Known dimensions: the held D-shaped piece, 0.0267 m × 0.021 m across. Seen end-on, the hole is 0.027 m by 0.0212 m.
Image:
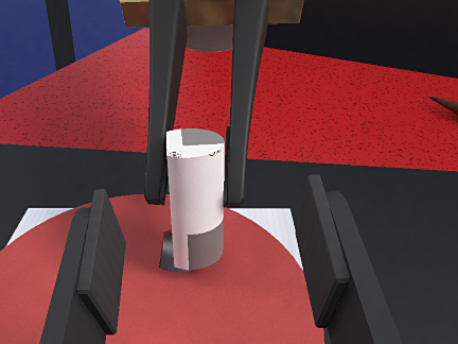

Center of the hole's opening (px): [178, 249]
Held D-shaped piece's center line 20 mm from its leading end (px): [189, 208]
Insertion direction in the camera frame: [0.06, 0.80, 0.60]
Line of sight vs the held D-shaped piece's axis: 51.9°
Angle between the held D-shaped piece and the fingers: 60.0°
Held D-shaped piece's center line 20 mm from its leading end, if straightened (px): [189, 212]
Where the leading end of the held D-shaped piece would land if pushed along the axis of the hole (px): [191, 256]
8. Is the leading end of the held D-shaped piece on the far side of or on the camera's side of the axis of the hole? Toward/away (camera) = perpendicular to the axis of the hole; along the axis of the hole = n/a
Camera's side
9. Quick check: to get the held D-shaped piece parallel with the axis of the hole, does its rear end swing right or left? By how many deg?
0.7° left
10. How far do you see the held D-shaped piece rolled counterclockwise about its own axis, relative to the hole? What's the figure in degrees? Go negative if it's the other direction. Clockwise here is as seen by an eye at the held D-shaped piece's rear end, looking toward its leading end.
6.5
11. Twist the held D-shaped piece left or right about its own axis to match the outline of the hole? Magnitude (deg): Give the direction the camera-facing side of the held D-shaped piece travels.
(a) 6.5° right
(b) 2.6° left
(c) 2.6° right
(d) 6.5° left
d
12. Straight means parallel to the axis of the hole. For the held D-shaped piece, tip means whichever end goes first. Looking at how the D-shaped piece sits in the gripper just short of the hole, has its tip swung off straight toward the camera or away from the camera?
Its tip has swung 7.0° toward the camera.
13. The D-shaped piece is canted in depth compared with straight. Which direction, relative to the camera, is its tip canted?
Toward the camera
